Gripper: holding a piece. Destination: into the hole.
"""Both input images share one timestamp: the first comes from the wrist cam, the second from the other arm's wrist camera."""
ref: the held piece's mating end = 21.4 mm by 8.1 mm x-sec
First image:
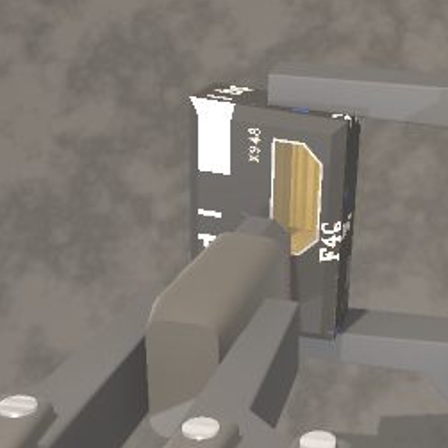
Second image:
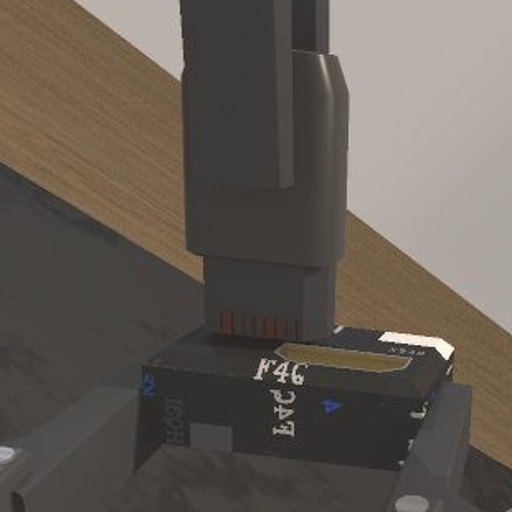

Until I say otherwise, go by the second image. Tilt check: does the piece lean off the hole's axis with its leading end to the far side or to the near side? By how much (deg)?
0°
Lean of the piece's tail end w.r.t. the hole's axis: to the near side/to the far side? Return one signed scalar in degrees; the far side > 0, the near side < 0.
0
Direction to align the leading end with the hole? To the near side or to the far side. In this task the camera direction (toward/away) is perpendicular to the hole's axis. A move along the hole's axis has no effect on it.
Near side
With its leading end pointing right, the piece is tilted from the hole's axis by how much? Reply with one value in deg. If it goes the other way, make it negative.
0
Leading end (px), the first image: [270, 268]
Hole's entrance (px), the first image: [295, 199]
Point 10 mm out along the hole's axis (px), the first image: [282, 215]
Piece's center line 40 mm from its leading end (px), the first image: [201, 359]
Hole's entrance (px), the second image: [341, 358]
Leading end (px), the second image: [267, 331]
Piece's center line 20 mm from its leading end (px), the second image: [267, 220]
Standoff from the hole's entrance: 1.9 mm
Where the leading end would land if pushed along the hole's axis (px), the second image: [267, 341]
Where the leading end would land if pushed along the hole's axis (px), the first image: [272, 265]
